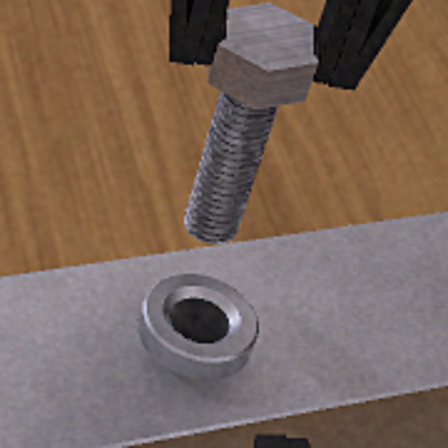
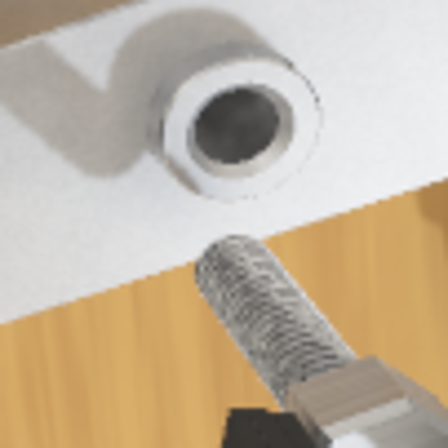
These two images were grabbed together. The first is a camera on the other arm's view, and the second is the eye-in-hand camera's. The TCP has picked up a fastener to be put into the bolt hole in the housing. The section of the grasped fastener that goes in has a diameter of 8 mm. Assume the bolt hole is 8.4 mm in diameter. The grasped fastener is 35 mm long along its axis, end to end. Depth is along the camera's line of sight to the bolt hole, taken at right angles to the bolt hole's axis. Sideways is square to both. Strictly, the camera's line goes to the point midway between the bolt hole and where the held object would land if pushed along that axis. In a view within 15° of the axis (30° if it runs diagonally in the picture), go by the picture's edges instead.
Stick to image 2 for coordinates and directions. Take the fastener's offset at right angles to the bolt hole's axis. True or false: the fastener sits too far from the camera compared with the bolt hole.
True
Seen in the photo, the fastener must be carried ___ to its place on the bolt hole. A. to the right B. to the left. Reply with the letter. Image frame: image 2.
A
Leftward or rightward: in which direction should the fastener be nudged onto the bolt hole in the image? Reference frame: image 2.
Rightward
